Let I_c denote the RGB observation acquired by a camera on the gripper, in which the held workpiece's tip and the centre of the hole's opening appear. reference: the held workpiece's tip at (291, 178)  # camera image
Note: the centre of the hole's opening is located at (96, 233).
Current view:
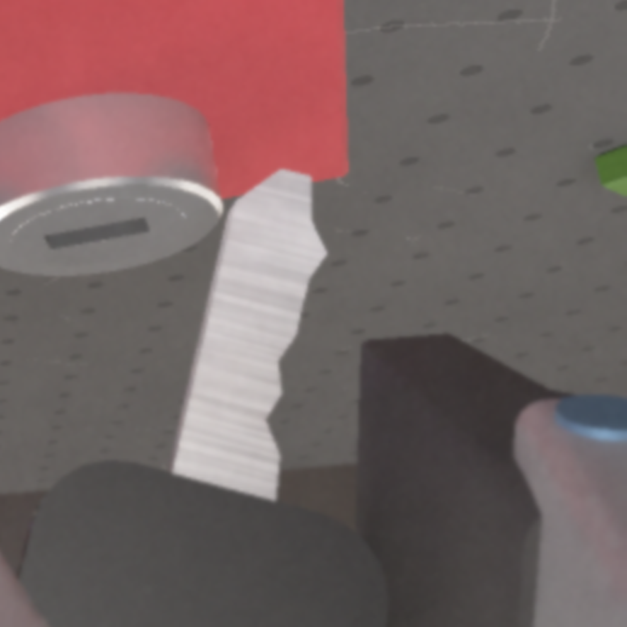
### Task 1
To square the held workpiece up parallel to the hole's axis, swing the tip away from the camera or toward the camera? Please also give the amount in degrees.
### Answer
0°

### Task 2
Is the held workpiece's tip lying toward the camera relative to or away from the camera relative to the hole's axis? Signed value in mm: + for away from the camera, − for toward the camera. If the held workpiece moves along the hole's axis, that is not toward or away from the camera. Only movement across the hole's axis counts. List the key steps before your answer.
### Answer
Tip at (291, 178), hole at (96, 233)
Gap along the axis ≈ 0.6 mm
Pushed straight in, it lands at (290, 170)
Its miss has a component of 29.8 px toward the camera
Scale that way ≈ 5.18 px/mm
Offset = 29.8 / 5.18 = 5.8 mm
Answer: -5.8

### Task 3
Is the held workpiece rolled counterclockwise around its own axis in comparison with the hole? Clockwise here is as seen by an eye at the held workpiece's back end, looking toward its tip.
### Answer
no

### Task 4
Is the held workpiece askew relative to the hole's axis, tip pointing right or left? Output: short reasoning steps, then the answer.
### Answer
Tip at (291, 178)
20 mm back along its center line: (228, 460)
If it were straight, that would be at (345, 465)
The difference has a component of 114.8 px left
At about 16.03 px/mm, that's 114.8 / 16.03 = 7.2 mm
Its back end leans asin(7.2 / 20) = 21° that way, so its tip points right
Answer: right
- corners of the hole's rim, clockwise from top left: (42, 235), (145, 216), (150, 231), (50, 249)
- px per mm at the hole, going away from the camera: 4.9
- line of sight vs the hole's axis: 69°
